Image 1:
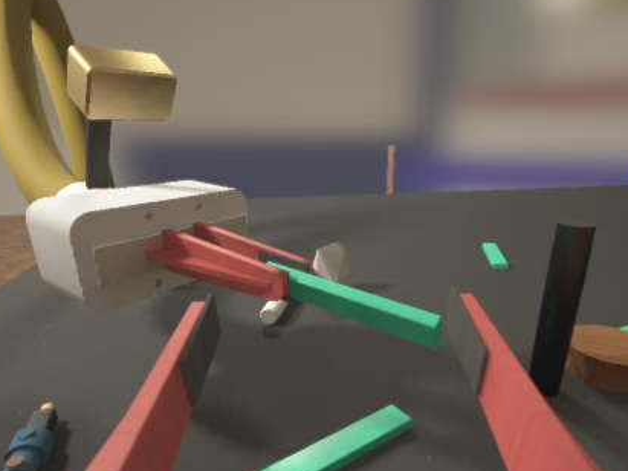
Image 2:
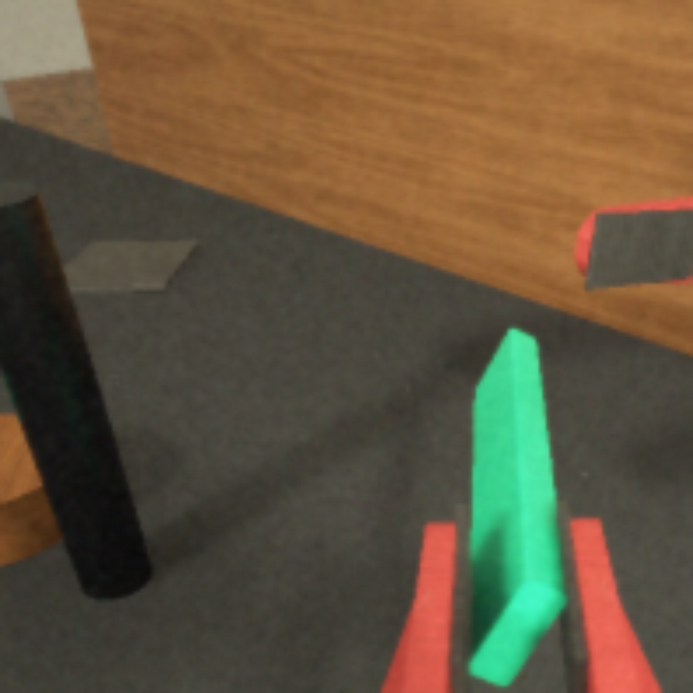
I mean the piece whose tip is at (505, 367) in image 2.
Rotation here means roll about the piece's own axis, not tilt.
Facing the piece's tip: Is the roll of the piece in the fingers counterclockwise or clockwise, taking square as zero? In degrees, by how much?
Counterclockwise, 30°

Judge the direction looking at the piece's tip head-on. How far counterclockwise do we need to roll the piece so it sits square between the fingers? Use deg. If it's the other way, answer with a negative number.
-30

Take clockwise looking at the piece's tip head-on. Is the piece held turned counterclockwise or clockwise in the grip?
Counterclockwise
